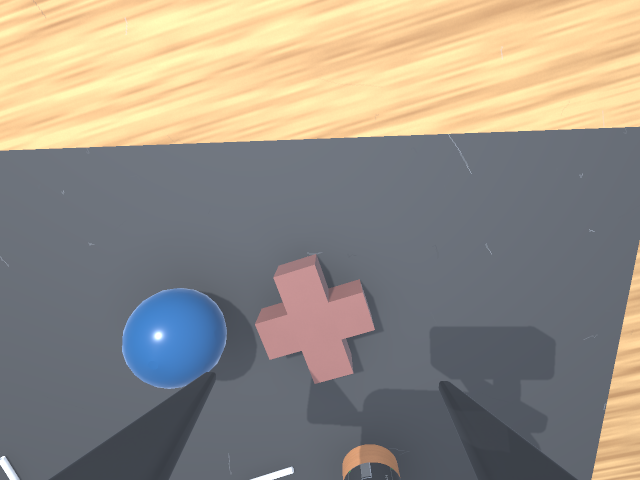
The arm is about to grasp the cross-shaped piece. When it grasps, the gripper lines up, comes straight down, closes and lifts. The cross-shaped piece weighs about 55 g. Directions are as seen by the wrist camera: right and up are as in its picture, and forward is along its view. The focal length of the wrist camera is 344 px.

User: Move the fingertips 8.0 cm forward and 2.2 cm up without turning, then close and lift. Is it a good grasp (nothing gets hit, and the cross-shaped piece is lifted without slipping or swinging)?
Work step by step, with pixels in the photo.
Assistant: Open fingertips: [255, 288] and [394, 293]
Their height above the table: 0.9 cm
Way in: clear.
The fingers overlap it by 1.2 cm from their tips.
Width at the pads: 4.9 cm
Once gripped, the pads press on it about 20° from head-on.
Weight: about 55 g
Center of mass: [315, 318], 2.0 cm horizontally from the middle of where it's gripped
The pads can hold that.
Answer: Yes
